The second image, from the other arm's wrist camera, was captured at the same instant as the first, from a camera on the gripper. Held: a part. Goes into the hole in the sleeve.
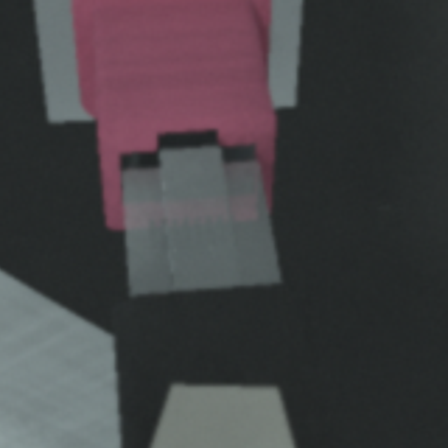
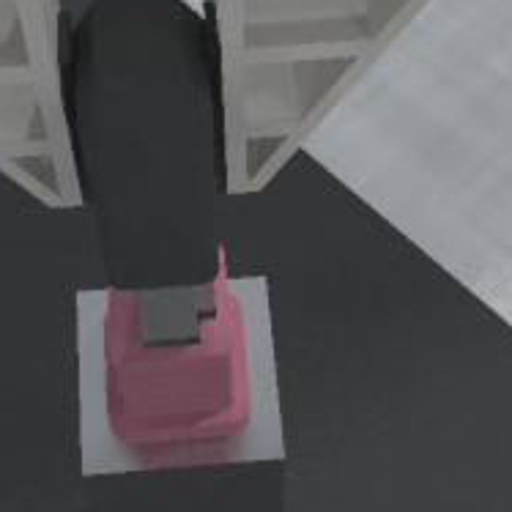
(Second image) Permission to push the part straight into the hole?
Yes. It's lined up and straight, so guide it straight in.
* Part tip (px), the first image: (190, 189)
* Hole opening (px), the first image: (188, 174)
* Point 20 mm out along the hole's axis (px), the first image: (212, 366)
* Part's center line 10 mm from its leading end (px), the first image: (201, 280)
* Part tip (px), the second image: (167, 295)
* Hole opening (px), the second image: (168, 302)
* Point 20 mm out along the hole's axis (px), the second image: (157, 217)
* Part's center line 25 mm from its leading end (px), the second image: (154, 183)
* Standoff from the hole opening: 1.8 mm
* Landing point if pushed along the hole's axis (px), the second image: (168, 302)
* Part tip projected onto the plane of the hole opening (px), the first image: (188, 174)
